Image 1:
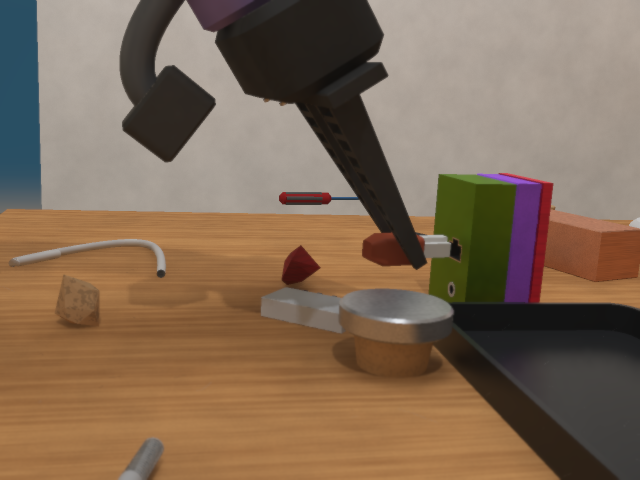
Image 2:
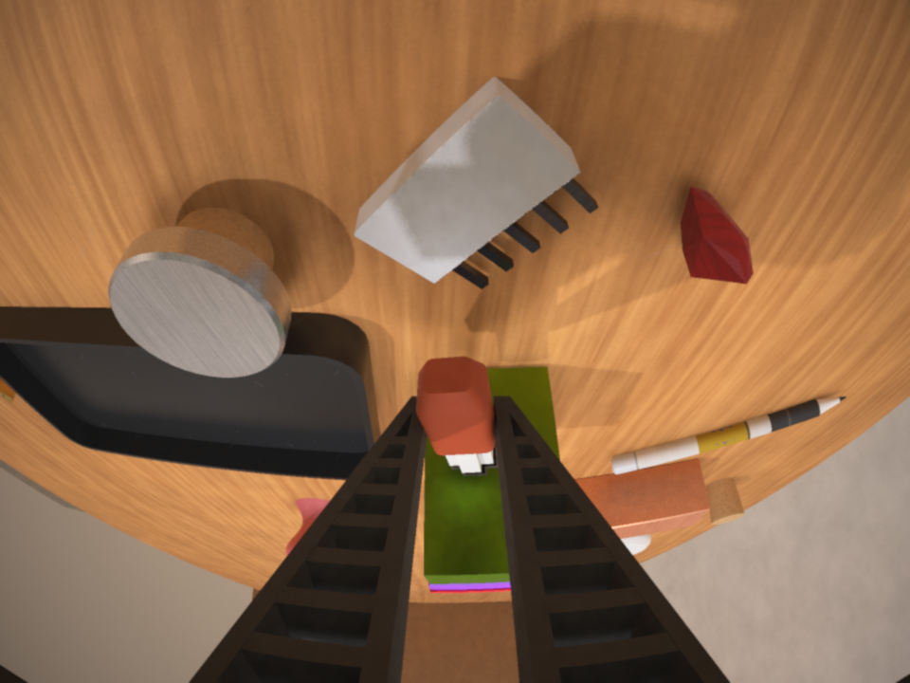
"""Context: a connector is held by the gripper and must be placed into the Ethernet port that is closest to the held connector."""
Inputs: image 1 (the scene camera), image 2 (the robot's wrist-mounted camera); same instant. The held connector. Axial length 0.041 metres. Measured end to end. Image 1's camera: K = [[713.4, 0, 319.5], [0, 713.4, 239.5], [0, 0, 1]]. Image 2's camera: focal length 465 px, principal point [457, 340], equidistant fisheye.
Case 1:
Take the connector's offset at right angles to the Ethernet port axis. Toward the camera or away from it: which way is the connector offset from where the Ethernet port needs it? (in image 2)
Toward
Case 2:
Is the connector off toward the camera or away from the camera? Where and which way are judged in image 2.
toward the camera
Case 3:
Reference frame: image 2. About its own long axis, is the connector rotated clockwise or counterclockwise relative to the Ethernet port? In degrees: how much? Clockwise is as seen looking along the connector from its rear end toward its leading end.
Clockwise, 1°
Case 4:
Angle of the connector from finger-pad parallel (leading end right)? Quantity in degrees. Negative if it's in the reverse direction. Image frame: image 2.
8
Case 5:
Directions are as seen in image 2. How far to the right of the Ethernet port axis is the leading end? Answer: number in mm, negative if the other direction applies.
-0.8
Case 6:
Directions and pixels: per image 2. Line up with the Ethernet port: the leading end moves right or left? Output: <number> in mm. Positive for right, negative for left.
0.8
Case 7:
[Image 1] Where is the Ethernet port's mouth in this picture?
[454, 251]
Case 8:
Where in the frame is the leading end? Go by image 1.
[443, 247]
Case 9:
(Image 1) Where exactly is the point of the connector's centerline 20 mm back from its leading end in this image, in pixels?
[407, 248]
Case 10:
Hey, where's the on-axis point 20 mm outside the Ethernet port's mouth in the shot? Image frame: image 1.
[416, 251]
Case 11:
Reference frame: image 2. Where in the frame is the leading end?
[471, 453]
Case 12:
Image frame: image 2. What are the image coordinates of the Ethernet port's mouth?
[474, 454]
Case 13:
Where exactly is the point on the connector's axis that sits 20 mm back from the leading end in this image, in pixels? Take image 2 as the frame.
[461, 421]
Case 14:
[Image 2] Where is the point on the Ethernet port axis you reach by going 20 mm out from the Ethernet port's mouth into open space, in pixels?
[475, 424]
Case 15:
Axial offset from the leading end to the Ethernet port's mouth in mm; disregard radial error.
6.4 mm
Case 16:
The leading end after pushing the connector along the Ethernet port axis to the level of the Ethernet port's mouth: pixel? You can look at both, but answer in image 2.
[471, 462]
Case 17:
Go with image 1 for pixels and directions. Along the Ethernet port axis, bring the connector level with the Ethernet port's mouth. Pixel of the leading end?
[456, 247]
